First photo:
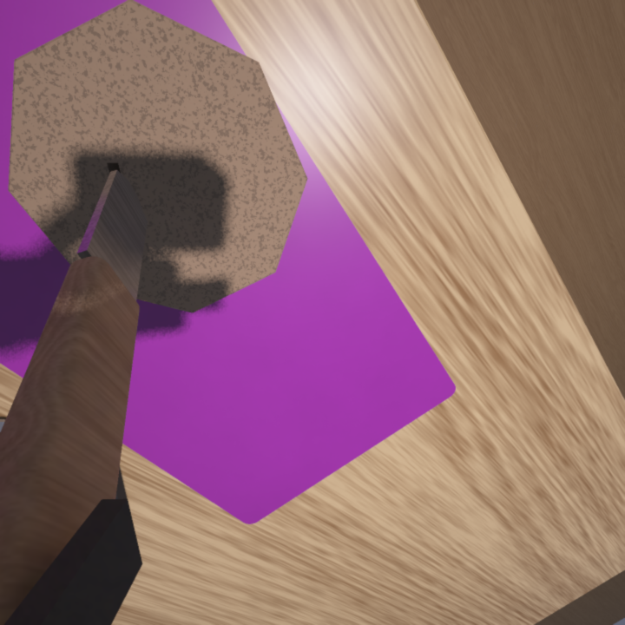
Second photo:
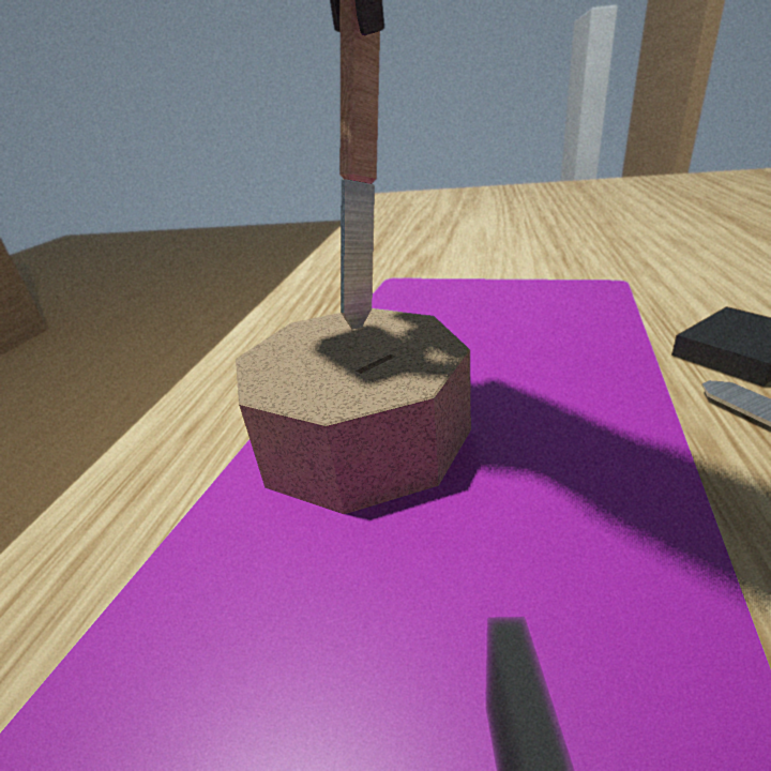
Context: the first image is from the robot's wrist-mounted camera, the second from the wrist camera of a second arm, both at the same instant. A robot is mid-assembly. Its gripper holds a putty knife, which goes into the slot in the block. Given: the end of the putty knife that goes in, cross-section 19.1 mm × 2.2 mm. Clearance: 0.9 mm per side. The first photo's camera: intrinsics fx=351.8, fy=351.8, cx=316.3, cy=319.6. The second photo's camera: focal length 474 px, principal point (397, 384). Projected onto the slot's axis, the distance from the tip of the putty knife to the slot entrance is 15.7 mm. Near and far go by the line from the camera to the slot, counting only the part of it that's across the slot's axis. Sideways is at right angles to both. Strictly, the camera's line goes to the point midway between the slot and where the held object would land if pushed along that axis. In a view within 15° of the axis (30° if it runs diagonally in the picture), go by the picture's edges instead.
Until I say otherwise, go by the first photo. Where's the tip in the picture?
(132, 189)
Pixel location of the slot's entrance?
(119, 191)
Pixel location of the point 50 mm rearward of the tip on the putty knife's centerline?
(114, 260)
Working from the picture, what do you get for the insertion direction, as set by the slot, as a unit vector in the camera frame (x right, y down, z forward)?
[-0.18, -0.43, 0.88]
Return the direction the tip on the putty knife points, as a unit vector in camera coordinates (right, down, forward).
[-0.29, -0.63, 0.72]
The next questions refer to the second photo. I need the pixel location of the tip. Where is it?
(356, 328)
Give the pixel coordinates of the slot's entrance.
(376, 363)
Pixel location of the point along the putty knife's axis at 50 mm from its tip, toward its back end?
(358, 210)
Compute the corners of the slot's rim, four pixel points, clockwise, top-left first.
(355, 370), (390, 353), (396, 356), (360, 373)
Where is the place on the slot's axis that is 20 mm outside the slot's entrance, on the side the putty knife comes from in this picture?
(371, 323)
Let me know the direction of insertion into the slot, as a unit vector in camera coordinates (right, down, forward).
[0.09, 0.85, 0.52]
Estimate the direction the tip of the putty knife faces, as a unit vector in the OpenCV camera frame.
[-0.04, 0.96, 0.29]
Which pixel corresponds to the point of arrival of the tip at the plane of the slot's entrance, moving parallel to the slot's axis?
(360, 358)
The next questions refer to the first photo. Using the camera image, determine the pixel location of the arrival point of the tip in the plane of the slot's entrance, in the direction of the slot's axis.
(143, 185)
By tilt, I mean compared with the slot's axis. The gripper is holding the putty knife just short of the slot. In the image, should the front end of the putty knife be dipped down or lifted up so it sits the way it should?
down
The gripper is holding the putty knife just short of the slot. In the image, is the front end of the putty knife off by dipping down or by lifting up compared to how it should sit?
up
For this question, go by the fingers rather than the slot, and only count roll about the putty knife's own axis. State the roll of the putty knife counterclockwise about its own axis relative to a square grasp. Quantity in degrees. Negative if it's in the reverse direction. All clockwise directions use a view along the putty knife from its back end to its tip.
9
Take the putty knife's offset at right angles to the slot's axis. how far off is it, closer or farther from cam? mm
closer, 9.4 mm
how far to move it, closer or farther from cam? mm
farther, 9.4 mm
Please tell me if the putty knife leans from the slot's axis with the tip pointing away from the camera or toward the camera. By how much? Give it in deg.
Away, 2 degrees
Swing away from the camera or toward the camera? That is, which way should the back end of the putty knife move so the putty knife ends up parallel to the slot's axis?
Away
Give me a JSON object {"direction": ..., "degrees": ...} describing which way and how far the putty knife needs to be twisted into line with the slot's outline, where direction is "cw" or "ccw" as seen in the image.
{"direction": "cw", "degrees": 13}
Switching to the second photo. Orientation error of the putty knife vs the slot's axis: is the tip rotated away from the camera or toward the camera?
Toward
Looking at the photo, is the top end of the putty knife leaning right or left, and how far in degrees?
Right, 9°
